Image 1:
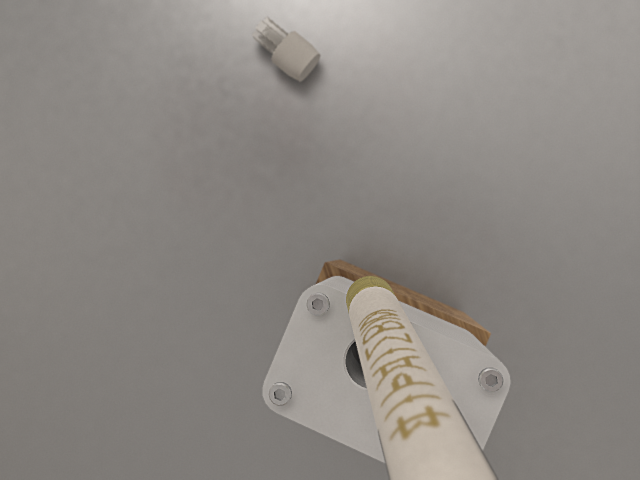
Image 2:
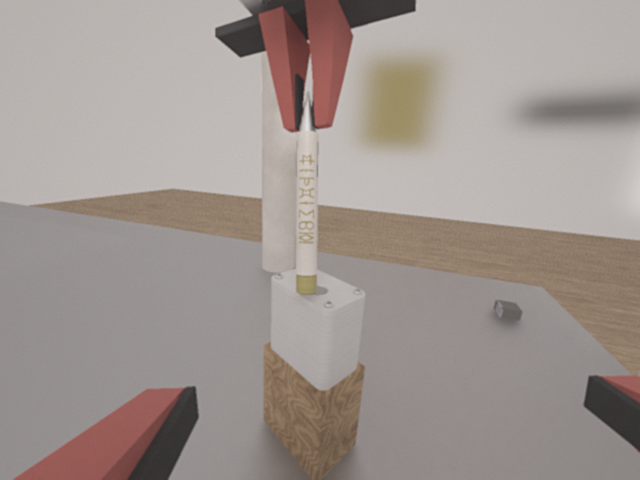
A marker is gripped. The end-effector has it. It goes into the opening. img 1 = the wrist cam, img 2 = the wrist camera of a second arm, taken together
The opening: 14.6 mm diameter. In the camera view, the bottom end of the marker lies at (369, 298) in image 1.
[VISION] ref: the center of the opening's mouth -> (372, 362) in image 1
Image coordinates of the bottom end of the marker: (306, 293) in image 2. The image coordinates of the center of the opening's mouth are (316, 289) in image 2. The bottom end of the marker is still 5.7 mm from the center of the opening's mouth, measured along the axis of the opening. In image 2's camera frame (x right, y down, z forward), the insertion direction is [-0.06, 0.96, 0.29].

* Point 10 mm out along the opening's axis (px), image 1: (371, 369)
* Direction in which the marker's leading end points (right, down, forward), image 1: [-0.03, -0.18, 0.98]
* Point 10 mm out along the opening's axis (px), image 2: (317, 275)
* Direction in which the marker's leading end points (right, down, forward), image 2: [-0.01, 1.00, 0.05]
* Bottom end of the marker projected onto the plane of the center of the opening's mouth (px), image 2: (305, 301)
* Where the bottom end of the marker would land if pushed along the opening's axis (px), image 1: (370, 296)
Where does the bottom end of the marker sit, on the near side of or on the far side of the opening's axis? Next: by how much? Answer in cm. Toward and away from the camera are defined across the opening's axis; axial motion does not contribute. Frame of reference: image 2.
Near side, 1.6 cm
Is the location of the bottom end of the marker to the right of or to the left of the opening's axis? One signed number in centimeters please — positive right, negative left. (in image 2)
-0.7
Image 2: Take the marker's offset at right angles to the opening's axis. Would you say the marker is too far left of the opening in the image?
Yes
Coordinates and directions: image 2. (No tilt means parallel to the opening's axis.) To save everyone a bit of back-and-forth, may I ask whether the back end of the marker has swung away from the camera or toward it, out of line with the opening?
Away
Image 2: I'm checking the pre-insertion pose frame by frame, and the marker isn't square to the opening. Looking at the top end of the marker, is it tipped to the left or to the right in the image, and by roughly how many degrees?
To the left, about 3°
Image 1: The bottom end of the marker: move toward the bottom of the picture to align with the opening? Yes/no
Yes
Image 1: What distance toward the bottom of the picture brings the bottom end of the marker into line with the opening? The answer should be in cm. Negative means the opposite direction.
+1.8
